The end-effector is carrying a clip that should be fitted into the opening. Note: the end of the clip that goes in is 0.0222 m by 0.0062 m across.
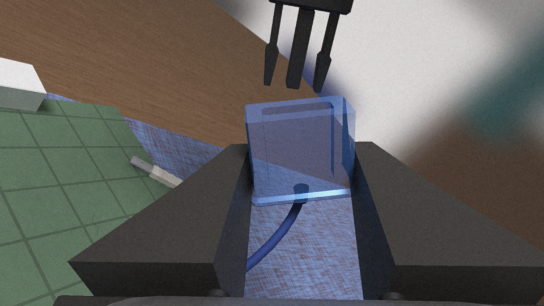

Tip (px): (291, 86)
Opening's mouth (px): (297, 108)
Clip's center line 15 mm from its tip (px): (300, 43)
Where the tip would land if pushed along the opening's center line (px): (292, 97)
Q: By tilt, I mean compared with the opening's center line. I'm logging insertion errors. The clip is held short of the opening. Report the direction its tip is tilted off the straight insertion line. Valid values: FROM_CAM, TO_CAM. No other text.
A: FROM_CAM
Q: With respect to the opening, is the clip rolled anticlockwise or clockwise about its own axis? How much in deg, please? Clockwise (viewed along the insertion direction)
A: Clockwise, 2.1°
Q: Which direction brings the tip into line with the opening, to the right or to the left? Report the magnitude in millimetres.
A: Right, 1.4 mm
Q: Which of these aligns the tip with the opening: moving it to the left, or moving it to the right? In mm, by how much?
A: Right, 1.4 mm
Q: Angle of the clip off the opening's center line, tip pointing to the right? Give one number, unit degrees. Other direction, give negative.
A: -13.9
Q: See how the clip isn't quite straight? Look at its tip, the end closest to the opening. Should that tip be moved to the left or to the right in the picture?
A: Right
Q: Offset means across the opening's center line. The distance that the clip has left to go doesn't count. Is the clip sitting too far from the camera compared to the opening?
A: Yes
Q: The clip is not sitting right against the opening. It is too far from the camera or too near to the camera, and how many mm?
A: Too far from the camera, by 11.7 mm.
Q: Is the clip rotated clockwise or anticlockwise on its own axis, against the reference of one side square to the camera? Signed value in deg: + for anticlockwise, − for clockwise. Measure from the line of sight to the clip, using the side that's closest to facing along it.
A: 8.4
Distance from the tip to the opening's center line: 11.8 mm
